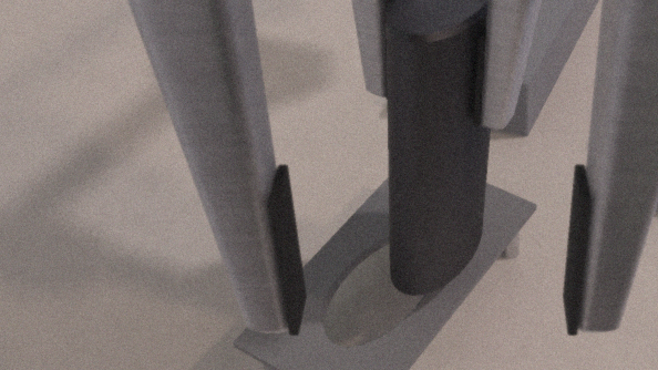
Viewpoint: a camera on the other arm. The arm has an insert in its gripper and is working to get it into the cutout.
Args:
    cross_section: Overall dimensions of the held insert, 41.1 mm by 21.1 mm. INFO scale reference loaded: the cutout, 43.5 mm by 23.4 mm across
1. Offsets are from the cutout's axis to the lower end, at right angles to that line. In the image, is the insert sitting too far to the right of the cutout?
Yes

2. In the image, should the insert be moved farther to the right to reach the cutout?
No

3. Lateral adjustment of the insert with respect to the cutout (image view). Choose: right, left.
Left

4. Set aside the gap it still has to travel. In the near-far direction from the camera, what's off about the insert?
It's too far from the camera.

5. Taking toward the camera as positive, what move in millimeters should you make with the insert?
5 mm

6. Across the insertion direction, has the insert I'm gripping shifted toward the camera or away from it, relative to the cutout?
It has shifted away from the camera.

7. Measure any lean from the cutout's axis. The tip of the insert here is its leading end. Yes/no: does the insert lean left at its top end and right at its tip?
no

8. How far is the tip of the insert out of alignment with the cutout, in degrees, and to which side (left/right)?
6 degrees, left

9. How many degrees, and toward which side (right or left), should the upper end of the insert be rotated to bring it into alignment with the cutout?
6° to the left

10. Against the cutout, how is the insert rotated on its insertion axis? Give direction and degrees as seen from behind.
Anticlockwise 10°

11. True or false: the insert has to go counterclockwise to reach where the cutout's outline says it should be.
False.

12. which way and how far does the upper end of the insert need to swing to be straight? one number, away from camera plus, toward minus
-6°

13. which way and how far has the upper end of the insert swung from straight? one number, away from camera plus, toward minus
+6°
